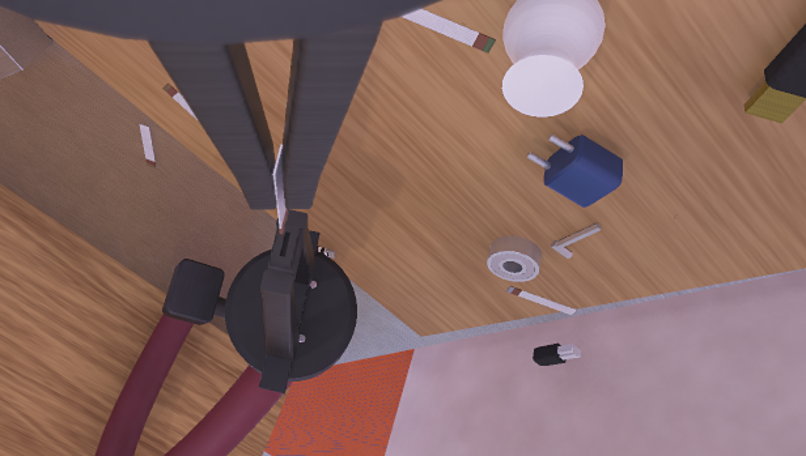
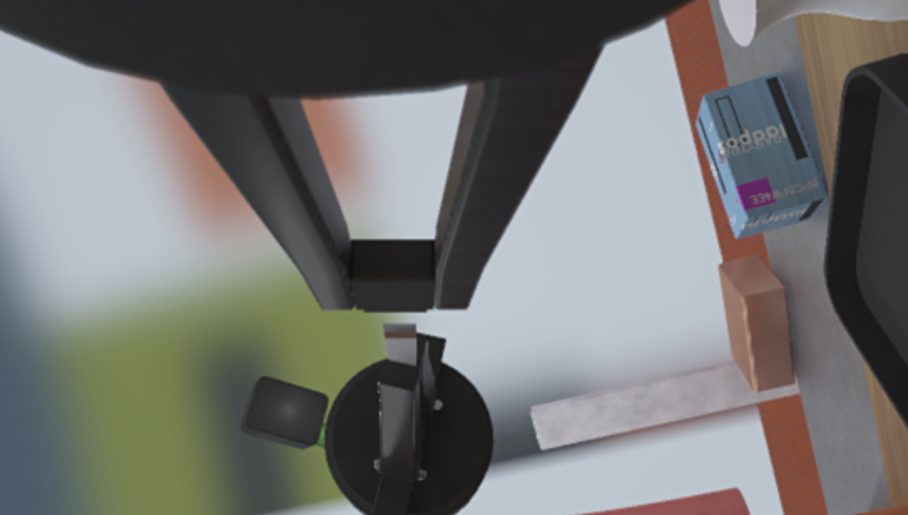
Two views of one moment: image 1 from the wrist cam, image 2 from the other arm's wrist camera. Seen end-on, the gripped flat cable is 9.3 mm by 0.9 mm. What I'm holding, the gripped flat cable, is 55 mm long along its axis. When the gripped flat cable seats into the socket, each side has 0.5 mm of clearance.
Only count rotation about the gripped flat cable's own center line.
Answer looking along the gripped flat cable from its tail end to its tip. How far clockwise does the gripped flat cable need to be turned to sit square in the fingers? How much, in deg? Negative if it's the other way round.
-13
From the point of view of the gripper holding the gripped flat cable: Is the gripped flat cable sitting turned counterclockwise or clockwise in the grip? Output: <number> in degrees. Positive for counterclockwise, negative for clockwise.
-13
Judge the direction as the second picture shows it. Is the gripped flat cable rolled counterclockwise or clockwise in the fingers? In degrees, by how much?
13° counterclockwise
